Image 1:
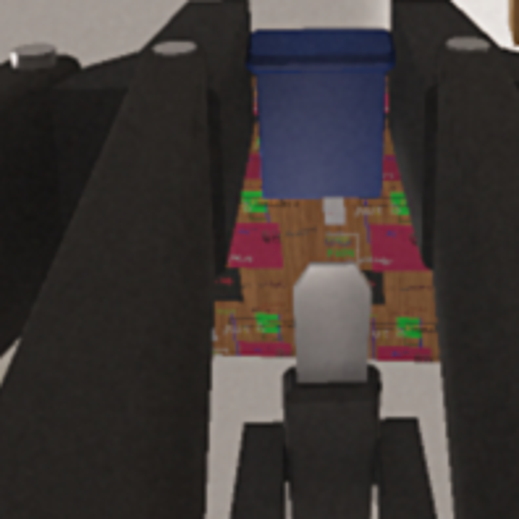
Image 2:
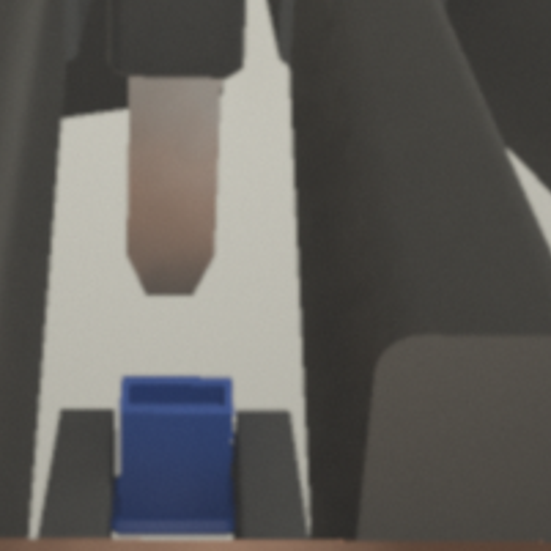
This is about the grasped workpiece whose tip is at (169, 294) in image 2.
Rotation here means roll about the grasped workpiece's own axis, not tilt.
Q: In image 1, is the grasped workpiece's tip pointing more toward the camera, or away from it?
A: toward
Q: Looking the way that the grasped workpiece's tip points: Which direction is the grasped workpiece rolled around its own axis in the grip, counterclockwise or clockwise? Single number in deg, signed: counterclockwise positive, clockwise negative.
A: 0
